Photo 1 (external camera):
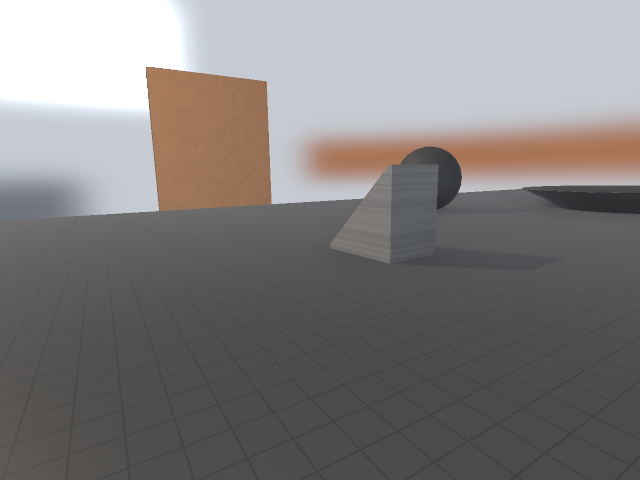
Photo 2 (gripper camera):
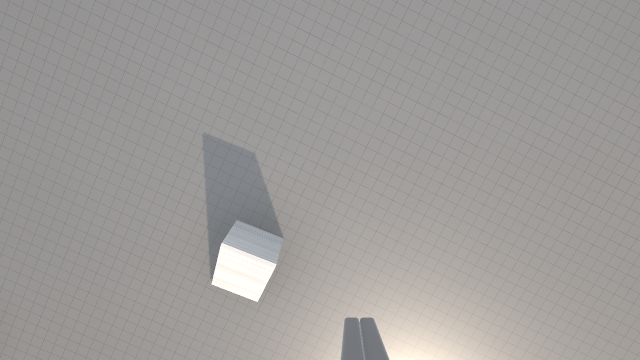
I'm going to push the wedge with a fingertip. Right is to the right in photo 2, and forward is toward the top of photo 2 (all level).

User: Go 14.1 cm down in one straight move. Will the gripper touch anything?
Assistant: No
